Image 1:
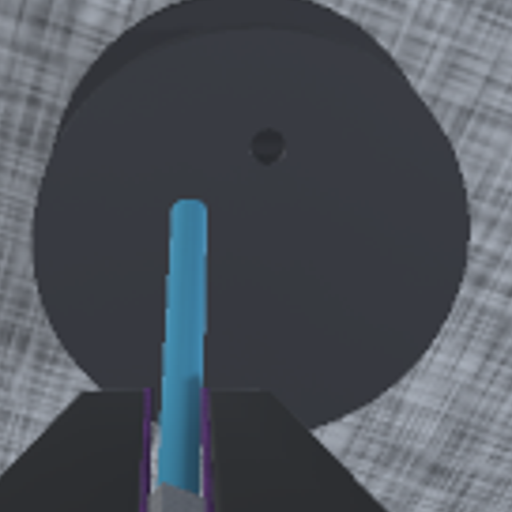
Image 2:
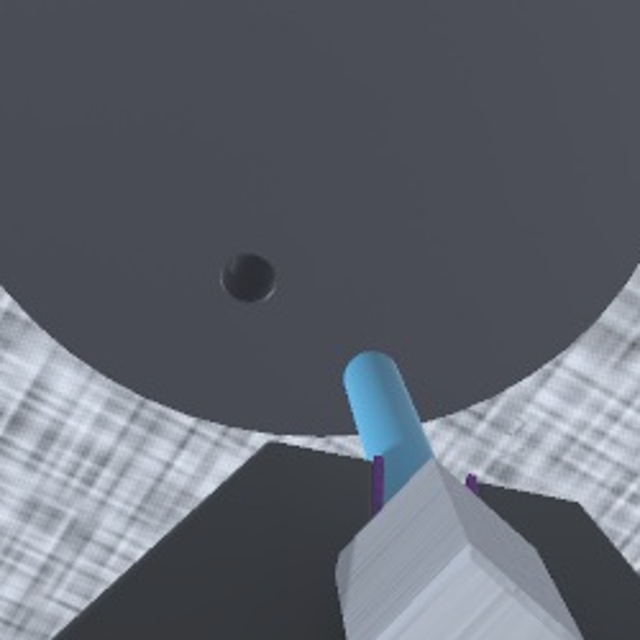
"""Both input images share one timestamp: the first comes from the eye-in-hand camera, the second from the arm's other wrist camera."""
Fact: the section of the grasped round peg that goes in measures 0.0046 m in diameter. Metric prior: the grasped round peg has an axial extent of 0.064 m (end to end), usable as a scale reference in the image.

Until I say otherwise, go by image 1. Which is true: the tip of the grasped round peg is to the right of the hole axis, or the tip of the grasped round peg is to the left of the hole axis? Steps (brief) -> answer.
Tip at x=189, y=210, hole at x=267, y=147
Gap along the axis ≈ 17.5 mm
Pushed straight in, it lands at x=188, y=166
Its miss has a component of 81.4 px to the left
Scale that way ≈ 7.05 px/mm
Offset = 81.4 / 7.05 = 11.5 mm
=> Left
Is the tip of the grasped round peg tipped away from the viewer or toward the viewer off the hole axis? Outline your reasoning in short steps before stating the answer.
If it were straight, the grasped round peg would be seen about 21° from end-on
It's seen about 40° from end-on
Its back end leans 40 - 21 = 19° away from the viewer, so its tip points toward the viewer
=> Toward
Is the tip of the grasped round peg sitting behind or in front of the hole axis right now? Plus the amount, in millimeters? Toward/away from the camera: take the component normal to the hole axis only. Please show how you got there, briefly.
Image 1: tip at x=189, y=210, hole at x=267, y=147
Image 2: tip at x=371, y=377, hole at x=248, y=279
Let g be the gap along the axis, d the offset away from image 1's camera, and s the offset to the right in image 1
s ≈ -11.6 mm
In image 1 it looks 5.2 mm out along the axis: 0.31 g + 0.94 d + 0.11 s = 5.2
In image 2 it looks 6.0 mm out along the axis: 0.48 g - 0.87 d + 0.11 s = 6.0
Solving: g = 17.3 mm, d = 1.2 mm
=> 1.2 mm behind
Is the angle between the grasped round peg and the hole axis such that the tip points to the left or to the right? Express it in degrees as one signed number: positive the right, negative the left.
+5
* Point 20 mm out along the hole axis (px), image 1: x=279, y=196
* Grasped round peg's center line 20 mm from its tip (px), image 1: x=185, y=321
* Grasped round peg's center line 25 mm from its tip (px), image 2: x=399, y=454
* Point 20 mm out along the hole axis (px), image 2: x=228, y=395
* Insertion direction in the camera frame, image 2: [0.01, -0.59, 0.81]
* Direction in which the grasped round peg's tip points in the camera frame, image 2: [-0.10, -0.30, 0.95]
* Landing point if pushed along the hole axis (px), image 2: x=376, y=277
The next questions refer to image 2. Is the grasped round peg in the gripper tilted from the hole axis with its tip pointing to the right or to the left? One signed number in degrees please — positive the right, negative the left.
-4
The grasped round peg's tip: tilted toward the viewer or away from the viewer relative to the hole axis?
Away
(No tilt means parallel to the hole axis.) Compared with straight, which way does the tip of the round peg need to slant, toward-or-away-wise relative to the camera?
Toward the camera
